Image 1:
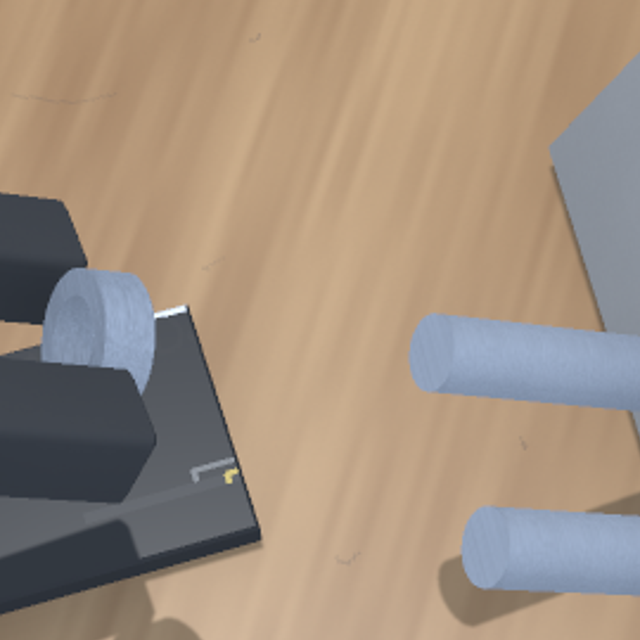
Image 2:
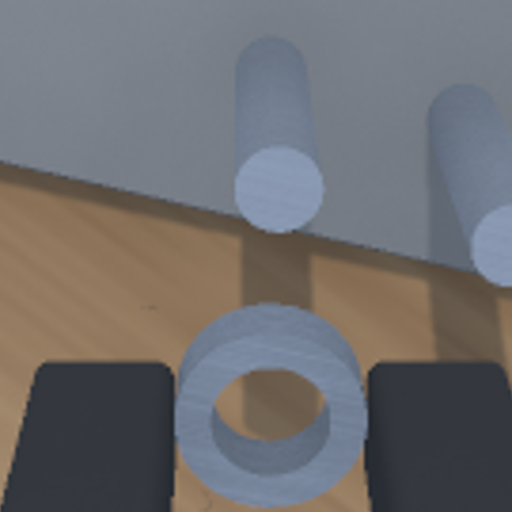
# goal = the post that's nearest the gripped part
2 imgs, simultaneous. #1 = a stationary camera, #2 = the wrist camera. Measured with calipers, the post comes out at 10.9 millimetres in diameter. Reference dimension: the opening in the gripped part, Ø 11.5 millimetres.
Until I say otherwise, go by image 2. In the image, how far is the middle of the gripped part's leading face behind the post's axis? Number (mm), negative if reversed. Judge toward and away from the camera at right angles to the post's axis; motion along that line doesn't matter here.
5

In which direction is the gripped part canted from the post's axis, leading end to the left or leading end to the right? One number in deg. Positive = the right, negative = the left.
-0.2

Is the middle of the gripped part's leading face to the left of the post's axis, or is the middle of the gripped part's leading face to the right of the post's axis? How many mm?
Left, 2 mm
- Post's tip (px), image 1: [431, 352]
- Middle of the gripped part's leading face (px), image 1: [122, 343]
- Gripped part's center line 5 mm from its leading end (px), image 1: [88, 340]
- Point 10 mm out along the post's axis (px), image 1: [370, 346]
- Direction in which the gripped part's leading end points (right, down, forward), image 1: [0.86, 0.08, 0.51]
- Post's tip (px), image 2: [278, 190]
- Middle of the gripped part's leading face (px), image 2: [269, 389]
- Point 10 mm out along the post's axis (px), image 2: [280, 217]
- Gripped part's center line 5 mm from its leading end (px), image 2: [270, 411]
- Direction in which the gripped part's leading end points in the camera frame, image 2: [0.00, -0.44, 0.90]
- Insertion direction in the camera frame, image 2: [0.00, -0.43, 0.90]
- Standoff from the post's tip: 45 mm
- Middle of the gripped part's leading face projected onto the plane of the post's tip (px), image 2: [263, 233]
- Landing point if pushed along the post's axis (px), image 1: [408, 371]
